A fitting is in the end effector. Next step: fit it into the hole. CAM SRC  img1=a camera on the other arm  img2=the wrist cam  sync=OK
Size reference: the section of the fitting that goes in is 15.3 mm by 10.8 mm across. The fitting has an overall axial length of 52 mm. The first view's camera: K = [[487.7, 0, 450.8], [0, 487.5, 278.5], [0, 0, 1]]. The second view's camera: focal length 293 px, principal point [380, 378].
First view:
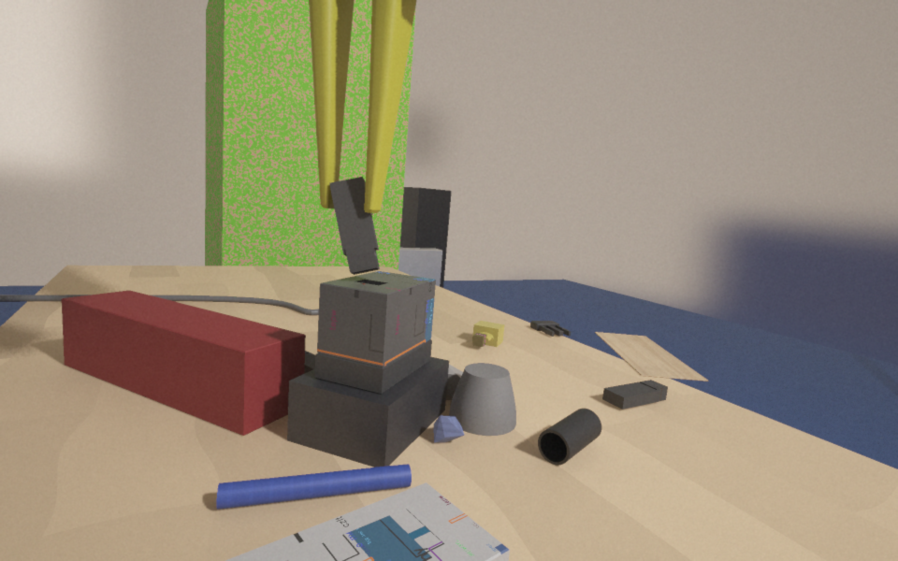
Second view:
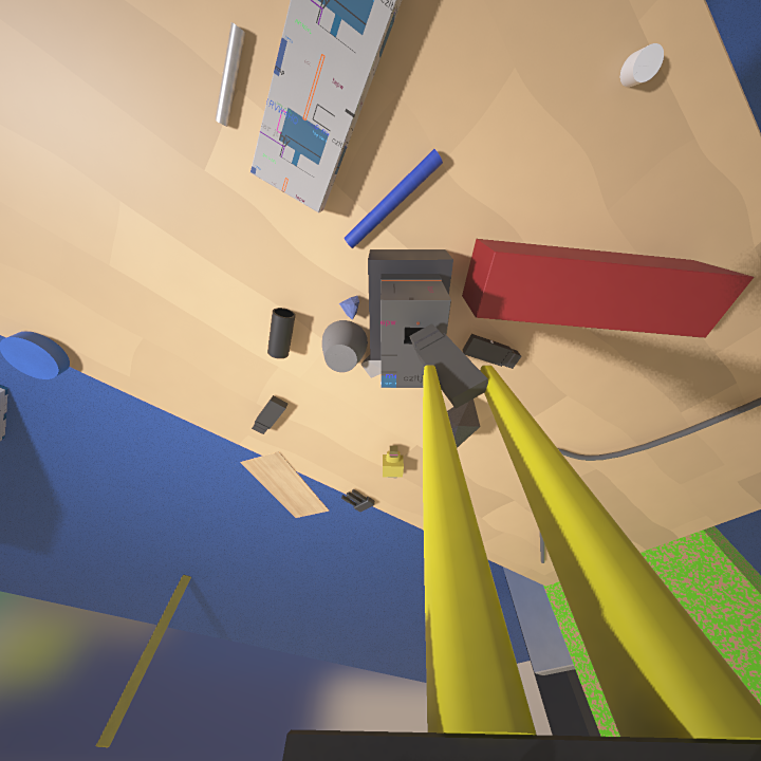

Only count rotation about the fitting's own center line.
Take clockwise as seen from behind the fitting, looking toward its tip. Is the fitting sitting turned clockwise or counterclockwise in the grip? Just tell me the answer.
Counterclockwise
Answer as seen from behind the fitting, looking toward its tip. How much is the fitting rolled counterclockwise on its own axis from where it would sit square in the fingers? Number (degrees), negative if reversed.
22
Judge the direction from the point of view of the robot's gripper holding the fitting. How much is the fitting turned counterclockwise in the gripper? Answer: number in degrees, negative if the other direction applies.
22
